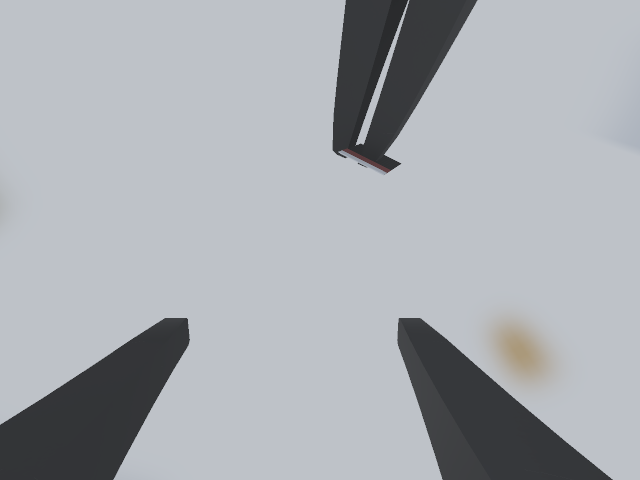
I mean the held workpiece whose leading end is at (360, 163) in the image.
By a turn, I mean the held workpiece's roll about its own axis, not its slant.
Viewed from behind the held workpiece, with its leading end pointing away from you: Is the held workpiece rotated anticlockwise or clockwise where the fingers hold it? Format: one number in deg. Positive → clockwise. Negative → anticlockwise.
-3
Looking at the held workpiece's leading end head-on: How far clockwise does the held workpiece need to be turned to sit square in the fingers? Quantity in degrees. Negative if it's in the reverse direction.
-3
